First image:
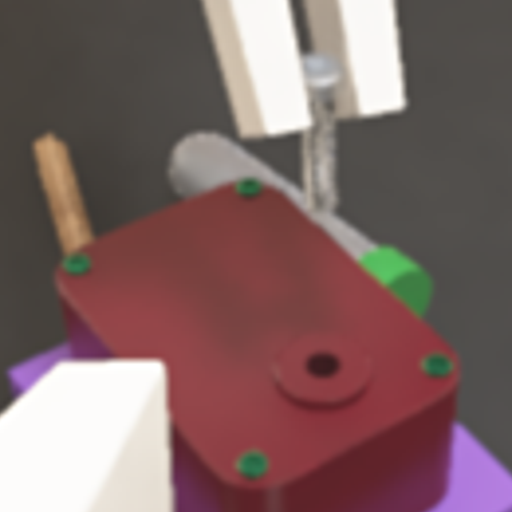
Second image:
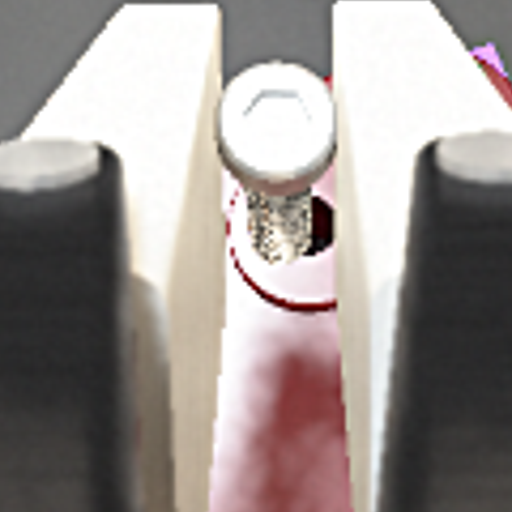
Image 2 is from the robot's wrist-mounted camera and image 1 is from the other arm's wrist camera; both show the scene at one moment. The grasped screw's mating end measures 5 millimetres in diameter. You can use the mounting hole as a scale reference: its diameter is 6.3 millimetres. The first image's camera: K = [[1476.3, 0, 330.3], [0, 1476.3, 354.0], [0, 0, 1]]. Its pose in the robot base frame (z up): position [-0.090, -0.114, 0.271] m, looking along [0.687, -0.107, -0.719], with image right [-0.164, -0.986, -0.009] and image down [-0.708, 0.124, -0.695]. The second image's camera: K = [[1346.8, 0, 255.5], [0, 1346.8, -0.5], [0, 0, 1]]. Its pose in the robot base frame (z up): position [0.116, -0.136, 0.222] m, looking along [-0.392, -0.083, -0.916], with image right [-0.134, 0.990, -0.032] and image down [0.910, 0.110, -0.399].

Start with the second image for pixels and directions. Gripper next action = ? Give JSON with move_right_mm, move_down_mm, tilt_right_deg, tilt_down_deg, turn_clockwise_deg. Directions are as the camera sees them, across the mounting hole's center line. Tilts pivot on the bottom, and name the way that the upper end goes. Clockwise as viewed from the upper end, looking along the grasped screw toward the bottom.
{"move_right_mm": 2.5, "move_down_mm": -8.0, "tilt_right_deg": -1, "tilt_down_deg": 2, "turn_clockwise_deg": 0}

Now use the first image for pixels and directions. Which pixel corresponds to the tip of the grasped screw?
[320, 205]

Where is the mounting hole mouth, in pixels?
[322, 365]

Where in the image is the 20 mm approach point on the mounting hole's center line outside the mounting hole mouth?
[321, 279]

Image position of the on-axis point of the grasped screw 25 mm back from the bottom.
[318, 79]

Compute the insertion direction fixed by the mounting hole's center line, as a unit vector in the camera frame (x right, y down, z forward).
[0.01, 0.69, 0.72]

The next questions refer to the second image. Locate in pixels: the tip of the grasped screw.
[279, 236]

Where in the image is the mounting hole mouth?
[307, 225]

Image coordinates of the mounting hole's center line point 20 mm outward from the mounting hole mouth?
[308, 169]

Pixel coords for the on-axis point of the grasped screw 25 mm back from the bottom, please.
[276, 130]

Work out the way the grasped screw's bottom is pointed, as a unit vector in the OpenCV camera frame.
[0.02, 0.42, 0.91]

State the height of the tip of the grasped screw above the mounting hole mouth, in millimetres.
29 mm

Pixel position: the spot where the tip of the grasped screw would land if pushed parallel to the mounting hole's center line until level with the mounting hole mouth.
[283, 304]

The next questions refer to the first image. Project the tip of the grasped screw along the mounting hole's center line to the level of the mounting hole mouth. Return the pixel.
[323, 330]
